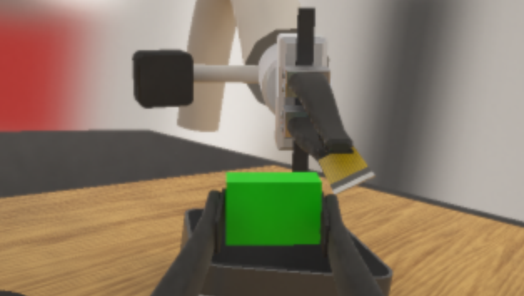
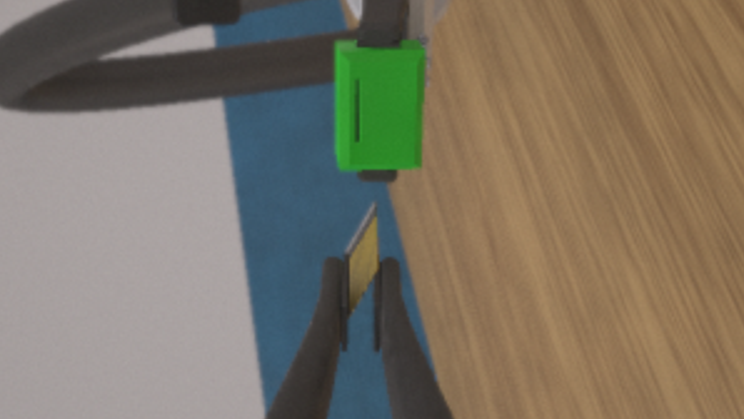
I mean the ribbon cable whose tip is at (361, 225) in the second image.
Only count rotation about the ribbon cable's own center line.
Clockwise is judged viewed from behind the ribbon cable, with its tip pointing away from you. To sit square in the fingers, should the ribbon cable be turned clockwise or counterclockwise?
counterclockwise
